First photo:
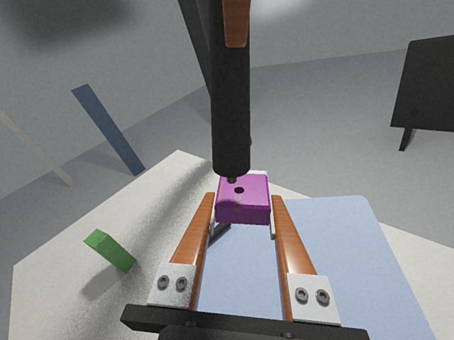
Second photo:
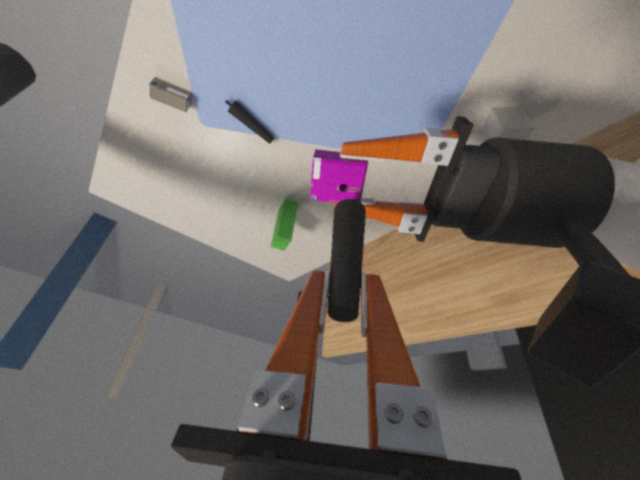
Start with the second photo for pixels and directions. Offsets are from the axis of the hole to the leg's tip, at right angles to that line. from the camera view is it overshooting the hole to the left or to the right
to the right
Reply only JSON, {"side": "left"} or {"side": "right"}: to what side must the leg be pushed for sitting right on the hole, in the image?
{"side": "left"}
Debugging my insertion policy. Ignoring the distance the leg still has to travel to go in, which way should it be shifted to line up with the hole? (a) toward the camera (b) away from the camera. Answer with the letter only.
a
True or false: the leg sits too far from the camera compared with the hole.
True
